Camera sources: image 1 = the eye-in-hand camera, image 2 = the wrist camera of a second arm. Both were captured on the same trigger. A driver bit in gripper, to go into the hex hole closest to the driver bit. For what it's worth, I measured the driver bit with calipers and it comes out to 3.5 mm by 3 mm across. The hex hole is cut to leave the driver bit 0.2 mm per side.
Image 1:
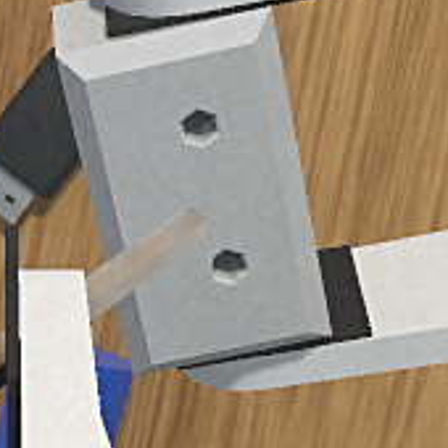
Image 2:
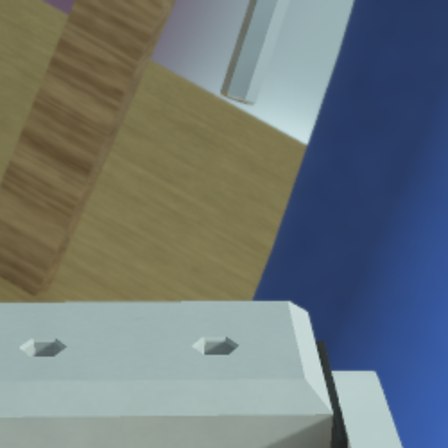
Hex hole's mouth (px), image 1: (199, 128)
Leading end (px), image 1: (192, 225)
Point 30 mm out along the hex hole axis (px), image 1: (228, 265)
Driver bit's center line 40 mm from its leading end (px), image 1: (40, 332)
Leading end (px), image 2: (237, 100)
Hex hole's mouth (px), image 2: (215, 345)
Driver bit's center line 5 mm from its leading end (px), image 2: (254, 47)
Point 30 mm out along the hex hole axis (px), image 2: (221, 40)
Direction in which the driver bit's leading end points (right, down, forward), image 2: [-0.31, 0.94, 0.16]
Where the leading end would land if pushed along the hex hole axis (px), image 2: (231, 334)
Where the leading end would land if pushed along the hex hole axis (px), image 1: (172, 119)
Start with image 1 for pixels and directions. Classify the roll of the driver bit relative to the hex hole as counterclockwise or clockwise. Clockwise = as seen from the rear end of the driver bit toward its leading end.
Clockwise
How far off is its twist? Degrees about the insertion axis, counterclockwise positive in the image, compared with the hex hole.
-13
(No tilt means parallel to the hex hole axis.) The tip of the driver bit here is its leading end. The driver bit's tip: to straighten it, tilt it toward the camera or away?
Toward, by 19°.
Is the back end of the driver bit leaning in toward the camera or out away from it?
toward
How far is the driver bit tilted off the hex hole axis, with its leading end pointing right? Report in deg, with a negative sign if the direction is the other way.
19
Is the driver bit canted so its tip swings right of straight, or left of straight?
Right
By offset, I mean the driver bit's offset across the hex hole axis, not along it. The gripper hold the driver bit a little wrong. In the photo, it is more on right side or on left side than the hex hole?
Left side
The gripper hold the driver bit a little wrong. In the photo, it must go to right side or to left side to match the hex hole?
Right side
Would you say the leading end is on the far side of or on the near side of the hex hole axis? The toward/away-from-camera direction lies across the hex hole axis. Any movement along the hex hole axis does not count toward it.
Near side
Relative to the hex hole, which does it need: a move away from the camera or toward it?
away
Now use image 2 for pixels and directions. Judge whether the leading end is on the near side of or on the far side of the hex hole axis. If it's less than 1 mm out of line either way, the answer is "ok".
Far side
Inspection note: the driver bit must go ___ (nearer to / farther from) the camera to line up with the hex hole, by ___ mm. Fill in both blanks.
Nearer to, 3 mm
